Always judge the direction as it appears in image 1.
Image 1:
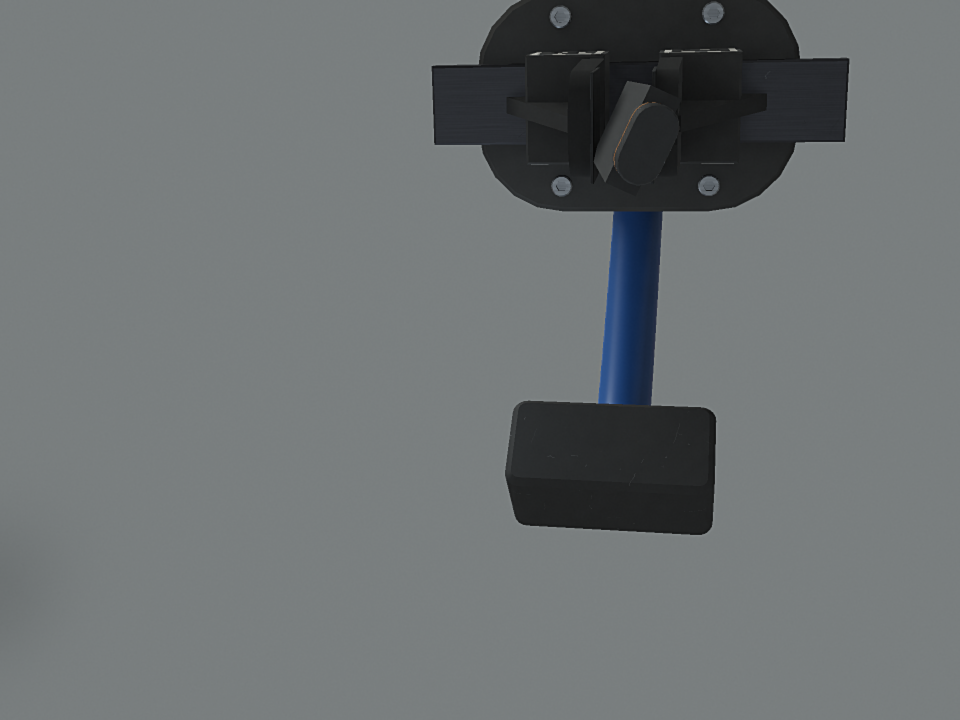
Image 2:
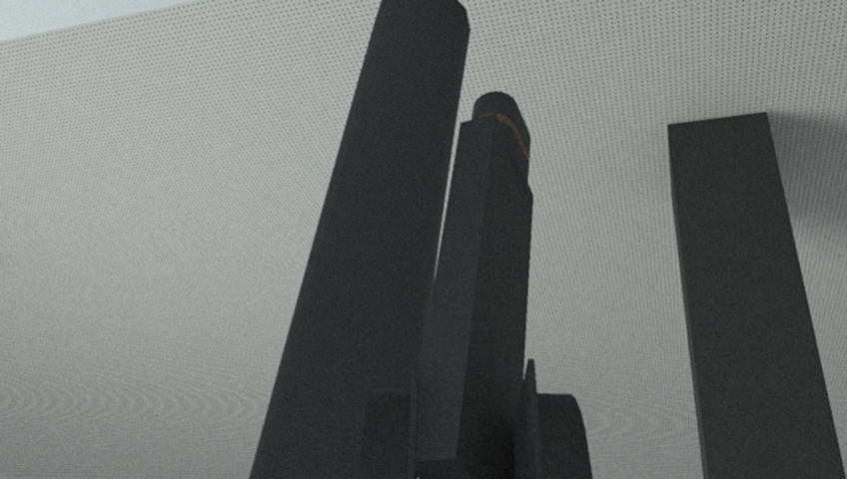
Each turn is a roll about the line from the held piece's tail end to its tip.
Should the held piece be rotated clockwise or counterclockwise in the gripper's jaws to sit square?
Counterclockwise
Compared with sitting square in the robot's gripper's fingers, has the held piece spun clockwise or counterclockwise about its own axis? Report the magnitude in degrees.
Clockwise, 25 deg
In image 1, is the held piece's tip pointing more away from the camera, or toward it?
Toward
